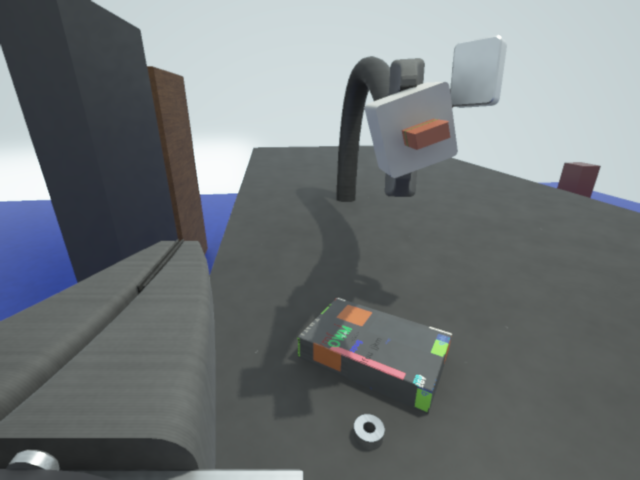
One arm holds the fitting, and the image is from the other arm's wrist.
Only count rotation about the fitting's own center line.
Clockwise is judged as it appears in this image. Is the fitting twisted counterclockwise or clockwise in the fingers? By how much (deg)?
Counterclockwise, 19°

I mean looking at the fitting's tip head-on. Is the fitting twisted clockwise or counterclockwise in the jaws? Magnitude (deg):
Counterclockwise, 19°

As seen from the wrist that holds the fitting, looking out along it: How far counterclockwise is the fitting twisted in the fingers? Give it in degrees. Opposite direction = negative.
-19

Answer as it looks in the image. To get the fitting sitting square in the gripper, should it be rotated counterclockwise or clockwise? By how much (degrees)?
Clockwise, 19°
